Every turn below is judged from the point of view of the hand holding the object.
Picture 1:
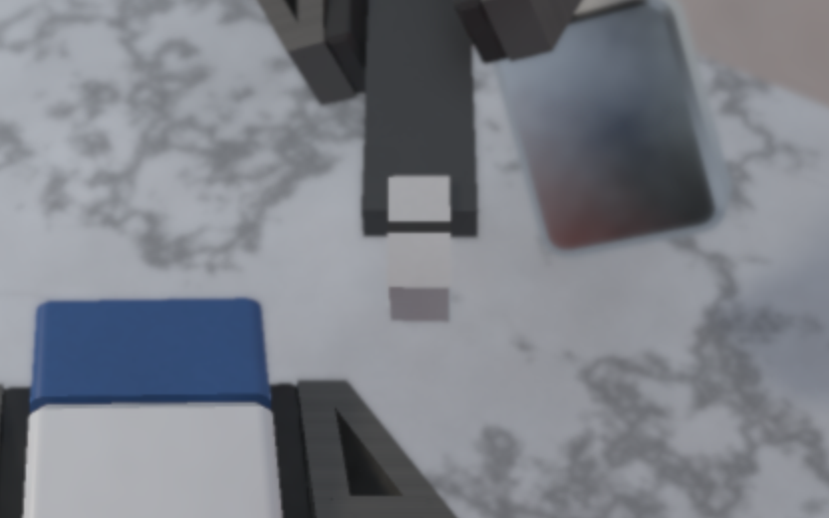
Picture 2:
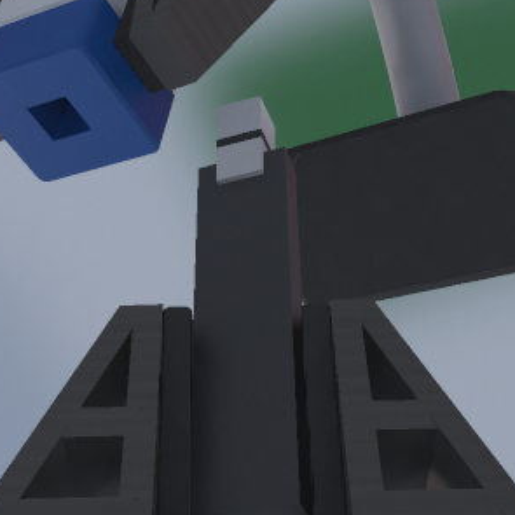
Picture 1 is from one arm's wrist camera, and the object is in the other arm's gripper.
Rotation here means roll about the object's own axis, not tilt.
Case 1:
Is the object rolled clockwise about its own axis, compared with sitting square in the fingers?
No
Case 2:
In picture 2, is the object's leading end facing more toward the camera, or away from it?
Away
